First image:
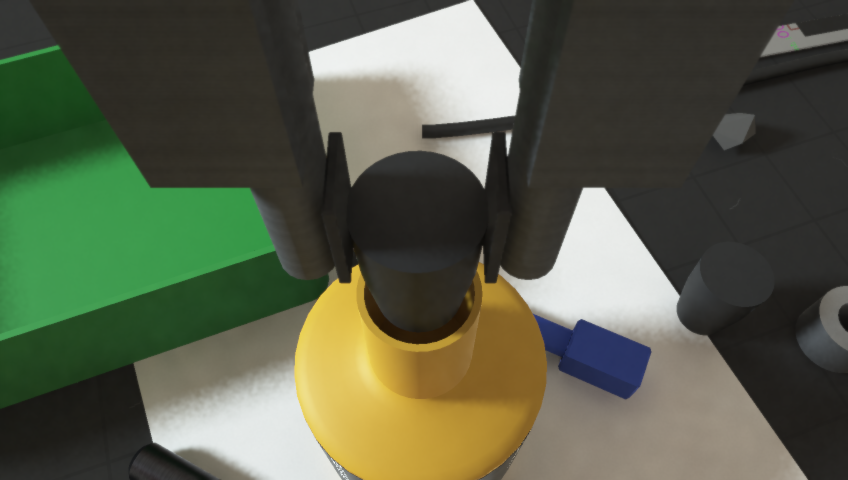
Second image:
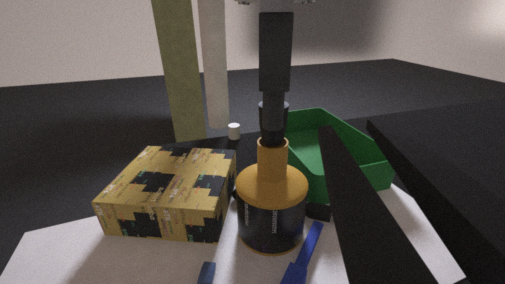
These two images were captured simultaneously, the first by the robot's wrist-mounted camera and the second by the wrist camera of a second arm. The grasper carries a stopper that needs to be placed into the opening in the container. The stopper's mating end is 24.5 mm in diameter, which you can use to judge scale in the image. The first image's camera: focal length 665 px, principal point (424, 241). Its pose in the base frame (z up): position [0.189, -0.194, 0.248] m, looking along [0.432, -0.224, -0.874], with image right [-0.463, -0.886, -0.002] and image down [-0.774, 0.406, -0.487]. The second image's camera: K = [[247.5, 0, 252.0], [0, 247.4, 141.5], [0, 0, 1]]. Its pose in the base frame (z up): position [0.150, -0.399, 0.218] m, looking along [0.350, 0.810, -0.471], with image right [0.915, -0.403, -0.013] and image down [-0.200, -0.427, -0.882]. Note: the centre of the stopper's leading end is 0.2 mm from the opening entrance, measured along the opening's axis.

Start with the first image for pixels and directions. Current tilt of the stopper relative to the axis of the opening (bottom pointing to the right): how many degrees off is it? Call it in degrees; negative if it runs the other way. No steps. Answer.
0
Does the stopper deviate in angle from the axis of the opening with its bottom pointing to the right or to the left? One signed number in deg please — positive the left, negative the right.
0
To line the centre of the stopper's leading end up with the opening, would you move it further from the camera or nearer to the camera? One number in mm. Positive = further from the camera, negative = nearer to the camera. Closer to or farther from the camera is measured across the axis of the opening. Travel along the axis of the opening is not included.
0.2
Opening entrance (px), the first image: (419, 291)
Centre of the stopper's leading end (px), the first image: (419, 292)
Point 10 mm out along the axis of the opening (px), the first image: (418, 271)
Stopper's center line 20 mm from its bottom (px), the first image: (418, 250)
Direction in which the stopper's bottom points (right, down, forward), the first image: [0.00, 0.49, 0.87]
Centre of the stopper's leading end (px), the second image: (272, 141)
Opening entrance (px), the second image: (272, 141)
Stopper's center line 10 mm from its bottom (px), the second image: (272, 131)
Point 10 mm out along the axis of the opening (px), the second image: (273, 131)
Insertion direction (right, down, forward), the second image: [0.01, 0.88, 0.47]
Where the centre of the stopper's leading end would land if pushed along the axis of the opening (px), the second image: (272, 141)
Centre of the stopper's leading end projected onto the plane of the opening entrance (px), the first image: (419, 292)
